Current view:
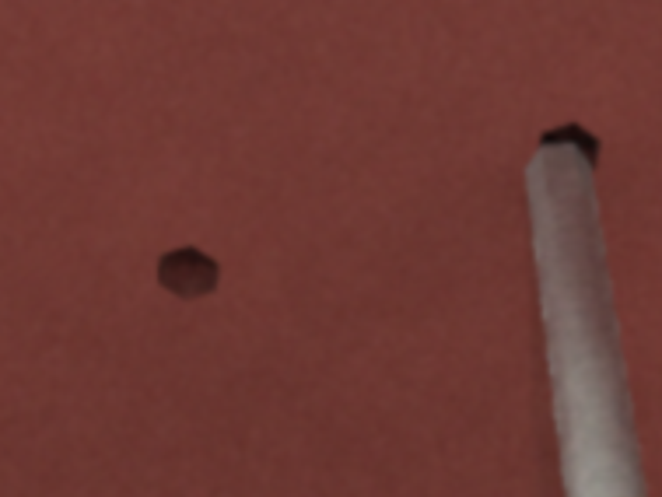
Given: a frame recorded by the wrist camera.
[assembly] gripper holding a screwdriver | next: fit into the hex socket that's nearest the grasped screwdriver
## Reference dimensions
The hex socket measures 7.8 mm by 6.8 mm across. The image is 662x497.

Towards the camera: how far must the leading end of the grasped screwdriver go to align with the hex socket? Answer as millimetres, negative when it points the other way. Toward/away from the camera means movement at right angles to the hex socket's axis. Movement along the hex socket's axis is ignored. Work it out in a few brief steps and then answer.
Leading end at (557, 165), hex socket at (568, 151)
Gap along the axis ≈ 0.5 mm
Pushed straight in, it lands at (557, 162)
Its miss has a component of 11.1 px away from the camera
Scale that way ≈ 7.77 px/mm
Offset = 11.1 / 7.77 = 1.4 mm
Final answer: +1.4
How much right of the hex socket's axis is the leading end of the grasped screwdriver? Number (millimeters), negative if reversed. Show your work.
Leading end at (557, 165), hex socket at (568, 151)
Gap along the axis ≈ 0.5 mm
Pushed straight in, it lands at (557, 162)
Its miss has a component of 11.0 px left
Scale that way ≈ 9.03 px/mm
Offset = 11.0 / 9.03 = 1.2 mm
Final answer: -1.2
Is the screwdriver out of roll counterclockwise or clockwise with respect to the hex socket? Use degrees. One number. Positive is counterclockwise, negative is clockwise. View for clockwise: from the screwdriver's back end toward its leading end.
-19
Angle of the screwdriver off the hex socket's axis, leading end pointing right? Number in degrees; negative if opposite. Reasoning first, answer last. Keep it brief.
Leading end at (557, 165)
30 mm back along its center line: (584, 344)
If it were straight, that would be at (556, 322)
The difference has a component of 27.1 px right
At about 10.24 px/mm, that's 27.1 / 10.24 = 2.6 mm
Its back end leans asin(2.6 / 30) = 5° that way, so its leading end points left
Final answer: -5
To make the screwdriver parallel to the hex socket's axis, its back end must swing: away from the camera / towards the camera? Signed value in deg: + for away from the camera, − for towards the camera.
-5
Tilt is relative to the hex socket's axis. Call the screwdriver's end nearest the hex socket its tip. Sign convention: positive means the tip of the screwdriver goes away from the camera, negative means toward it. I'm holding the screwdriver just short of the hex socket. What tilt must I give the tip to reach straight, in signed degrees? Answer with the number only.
5
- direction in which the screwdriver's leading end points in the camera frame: [-0.14, -0.58, 0.80]
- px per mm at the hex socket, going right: 9.0
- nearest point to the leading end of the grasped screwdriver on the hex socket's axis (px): (568, 154)
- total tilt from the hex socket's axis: 7°
